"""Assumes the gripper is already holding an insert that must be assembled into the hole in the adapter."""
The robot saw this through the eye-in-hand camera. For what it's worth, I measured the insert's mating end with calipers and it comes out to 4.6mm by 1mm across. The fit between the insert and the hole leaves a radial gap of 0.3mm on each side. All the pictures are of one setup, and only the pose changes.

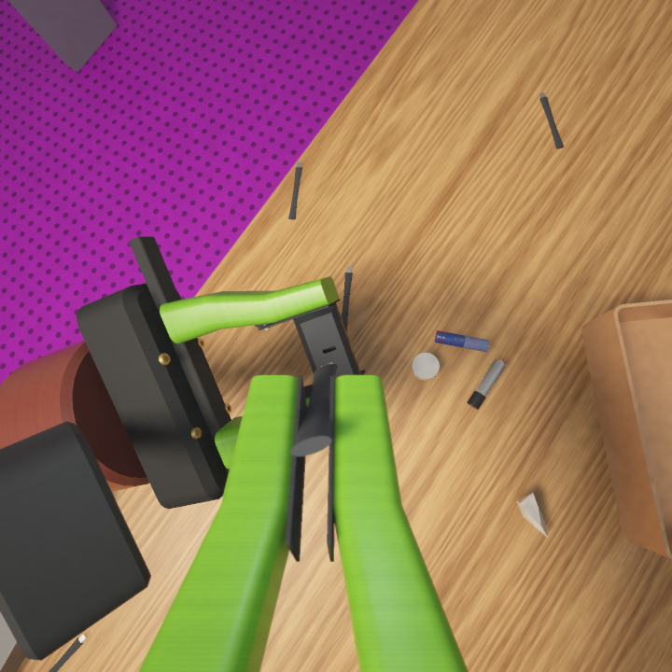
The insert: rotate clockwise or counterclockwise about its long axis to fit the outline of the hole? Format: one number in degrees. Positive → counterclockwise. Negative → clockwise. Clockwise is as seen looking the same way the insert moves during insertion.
0
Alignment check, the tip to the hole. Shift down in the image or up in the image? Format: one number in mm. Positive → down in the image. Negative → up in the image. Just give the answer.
0.0
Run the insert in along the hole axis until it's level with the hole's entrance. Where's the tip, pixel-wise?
(329, 349)
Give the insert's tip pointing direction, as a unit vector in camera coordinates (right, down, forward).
[0.01, -0.16, 0.99]
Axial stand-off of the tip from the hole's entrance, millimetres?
Unclear when looking along the axis: about 18 to 35 mm. A look from the side would settle it.

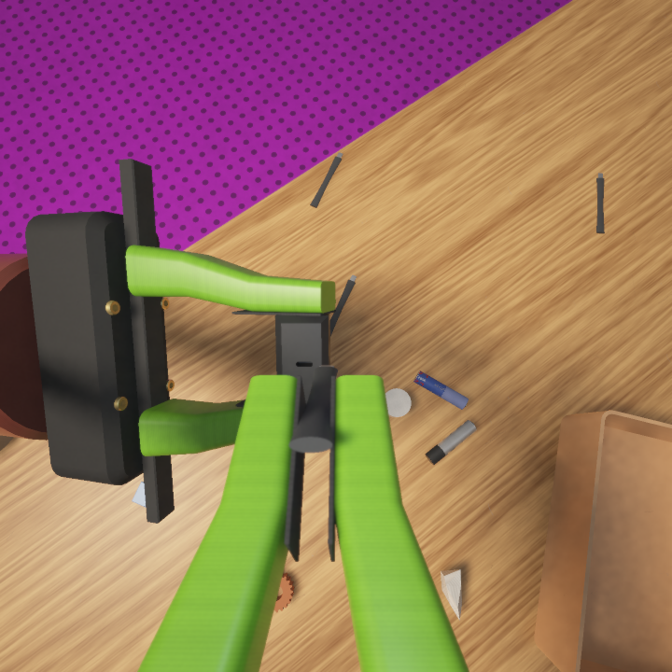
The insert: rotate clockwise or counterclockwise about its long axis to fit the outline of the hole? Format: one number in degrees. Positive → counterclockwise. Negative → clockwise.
0
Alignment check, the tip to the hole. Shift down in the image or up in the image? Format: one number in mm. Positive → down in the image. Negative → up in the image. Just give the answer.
-0.5
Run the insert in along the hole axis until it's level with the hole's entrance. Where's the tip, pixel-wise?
(326, 365)
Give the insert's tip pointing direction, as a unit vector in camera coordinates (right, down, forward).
[0.01, -0.15, 0.99]
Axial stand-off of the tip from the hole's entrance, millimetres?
Unclear when looking along the axis: about 0 to 8 mm. A look from the side would settle it.

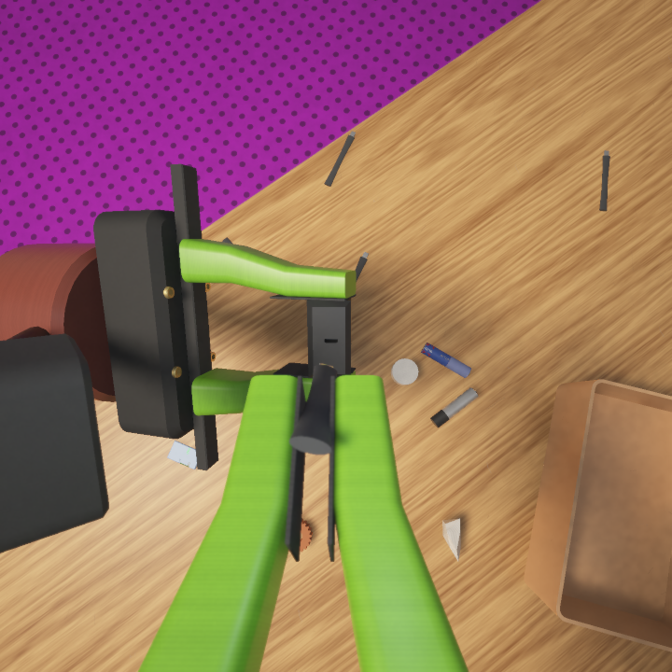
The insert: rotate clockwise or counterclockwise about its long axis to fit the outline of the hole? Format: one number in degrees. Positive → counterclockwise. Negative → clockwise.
15
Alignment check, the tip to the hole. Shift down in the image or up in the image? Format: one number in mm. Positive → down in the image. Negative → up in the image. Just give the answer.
-1.1
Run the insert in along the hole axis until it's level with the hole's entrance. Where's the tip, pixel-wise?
(331, 343)
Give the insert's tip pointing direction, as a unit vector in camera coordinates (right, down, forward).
[0.01, -0.15, 0.99]
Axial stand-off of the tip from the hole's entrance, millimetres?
Unclear when looking along the axis: about 21 to 38 mm. A look from the side would settle it.

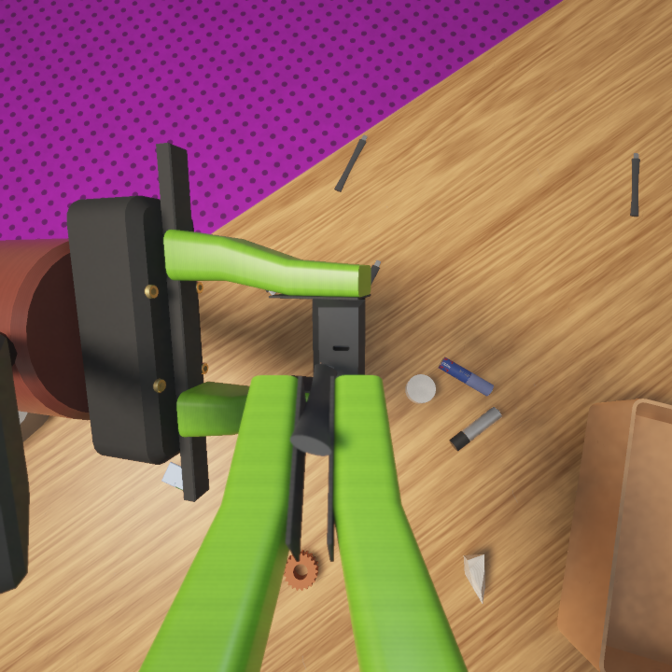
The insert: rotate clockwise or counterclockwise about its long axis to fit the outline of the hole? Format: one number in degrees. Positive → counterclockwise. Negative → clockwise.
21
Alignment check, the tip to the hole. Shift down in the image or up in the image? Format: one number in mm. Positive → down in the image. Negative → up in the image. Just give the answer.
-5.1
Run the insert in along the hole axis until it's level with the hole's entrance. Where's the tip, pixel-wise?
(327, 363)
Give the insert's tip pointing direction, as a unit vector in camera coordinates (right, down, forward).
[0.01, -0.15, 0.99]
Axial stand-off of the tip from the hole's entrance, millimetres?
Unclear when looking along the axis: about 0 to 9 mm. A look from the side would settle it.
